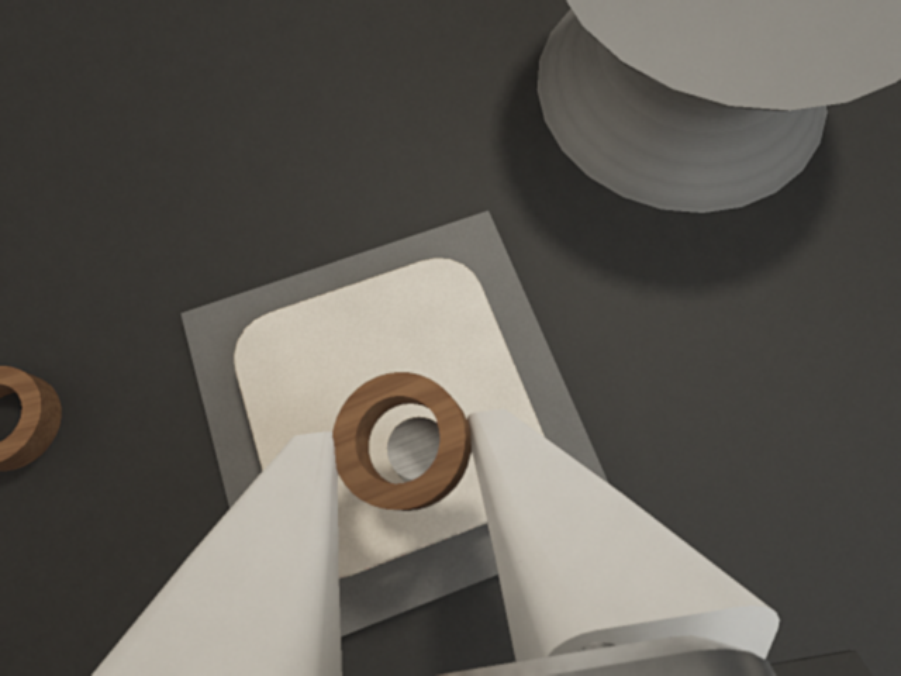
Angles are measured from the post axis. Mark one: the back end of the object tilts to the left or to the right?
left

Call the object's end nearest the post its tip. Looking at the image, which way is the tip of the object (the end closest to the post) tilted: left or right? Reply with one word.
right

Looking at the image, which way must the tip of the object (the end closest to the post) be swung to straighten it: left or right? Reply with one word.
left

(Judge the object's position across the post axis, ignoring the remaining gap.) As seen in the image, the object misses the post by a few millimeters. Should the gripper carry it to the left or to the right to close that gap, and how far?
To the right, 1.6 mm
